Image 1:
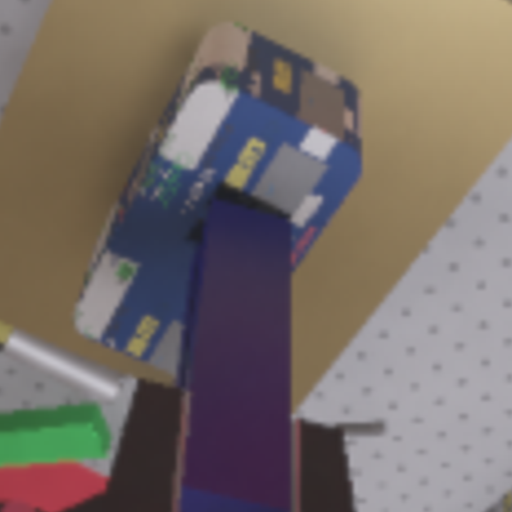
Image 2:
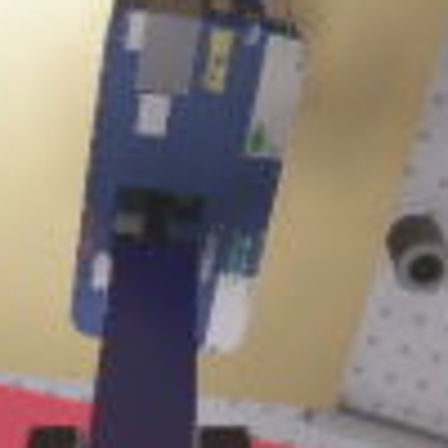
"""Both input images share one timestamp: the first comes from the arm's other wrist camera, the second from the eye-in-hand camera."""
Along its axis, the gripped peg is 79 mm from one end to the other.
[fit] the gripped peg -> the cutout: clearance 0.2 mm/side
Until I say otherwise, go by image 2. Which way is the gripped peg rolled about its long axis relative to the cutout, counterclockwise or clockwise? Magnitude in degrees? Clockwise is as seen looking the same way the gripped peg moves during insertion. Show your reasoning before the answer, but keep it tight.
Across its leading end, its midline runs from x=116, y=278 to x=197, y=277
Matched to the cutout, that would run from x=116, y=272 to x=196, y=283
So it's rolled about 10° counterclockwise
Final answer: Counterclockwise, 10°
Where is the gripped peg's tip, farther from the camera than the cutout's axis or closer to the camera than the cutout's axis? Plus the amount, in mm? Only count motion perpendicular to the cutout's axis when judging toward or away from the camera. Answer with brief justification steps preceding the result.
Image 2: leading end at x=156, y=277, cutout at x=155, y=229
Image 1: leading end at x=240, y=242, cutout at x=239, y=229
Let g be the gap along the axis, d the offset away from image 2's camera, and s the offset to the right in image 2
s ≈ 0.6 mm
In image 2 it looks 10.0 mm out along the axis: 0.47 g + 0.88 d = 10.0
In image 1 it looks 2.6 mm out along the axis: 0.58 g - 0.8 d - 0.19 s = 2.6
Solving: g = 11.7 mm, d = 5.1 mm
Final answer: Farther, 5.1 mm
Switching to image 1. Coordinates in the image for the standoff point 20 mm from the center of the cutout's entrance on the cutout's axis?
x=231, y=285
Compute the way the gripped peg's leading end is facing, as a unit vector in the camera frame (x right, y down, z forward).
[-0.01, -0.65, 0.76]
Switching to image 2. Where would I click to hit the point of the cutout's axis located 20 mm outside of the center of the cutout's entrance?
x=153, y=276
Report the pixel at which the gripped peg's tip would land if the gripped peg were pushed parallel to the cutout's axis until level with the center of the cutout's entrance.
x=157, y=250
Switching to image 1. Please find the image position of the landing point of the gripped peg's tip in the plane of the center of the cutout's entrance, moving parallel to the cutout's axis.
x=244, y=211
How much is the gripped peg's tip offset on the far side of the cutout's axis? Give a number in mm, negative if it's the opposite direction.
-5.1
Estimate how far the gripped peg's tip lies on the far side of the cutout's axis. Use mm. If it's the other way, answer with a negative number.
-5.1
